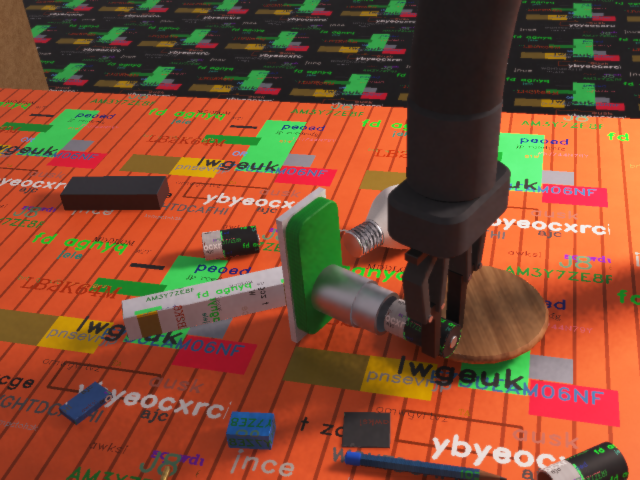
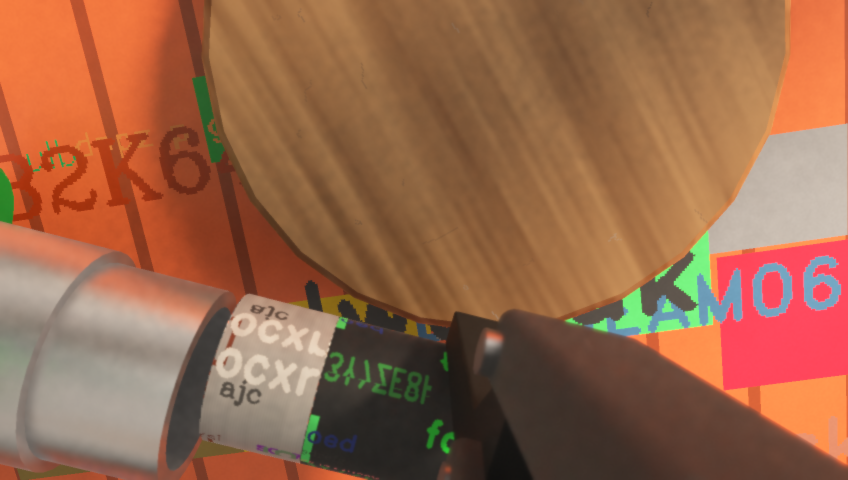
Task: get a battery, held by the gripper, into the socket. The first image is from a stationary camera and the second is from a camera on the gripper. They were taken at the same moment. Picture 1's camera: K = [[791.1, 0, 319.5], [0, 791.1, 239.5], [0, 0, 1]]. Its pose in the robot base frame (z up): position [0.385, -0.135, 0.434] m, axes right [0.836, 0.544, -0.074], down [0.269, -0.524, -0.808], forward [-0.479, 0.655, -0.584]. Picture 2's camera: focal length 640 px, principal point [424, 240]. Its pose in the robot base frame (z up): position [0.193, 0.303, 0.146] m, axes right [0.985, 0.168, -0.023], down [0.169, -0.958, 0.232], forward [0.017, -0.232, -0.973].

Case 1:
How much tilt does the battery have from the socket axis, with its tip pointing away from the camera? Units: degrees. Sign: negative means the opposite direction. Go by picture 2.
-0.9
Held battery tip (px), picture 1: [393, 314]
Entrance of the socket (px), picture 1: [387, 314]
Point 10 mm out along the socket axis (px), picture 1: [398, 319]
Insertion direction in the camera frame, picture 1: [-0.79, -0.31, 0.53]
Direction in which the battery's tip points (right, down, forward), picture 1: [-0.78, -0.33, 0.53]
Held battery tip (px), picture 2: [226, 364]
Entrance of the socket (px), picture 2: [201, 386]
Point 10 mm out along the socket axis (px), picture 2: [258, 400]
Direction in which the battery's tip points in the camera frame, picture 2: [-0.97, -0.25, -0.05]
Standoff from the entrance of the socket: 2.9 mm
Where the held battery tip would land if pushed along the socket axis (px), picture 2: [210, 360]
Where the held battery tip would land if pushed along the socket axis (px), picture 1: [390, 313]
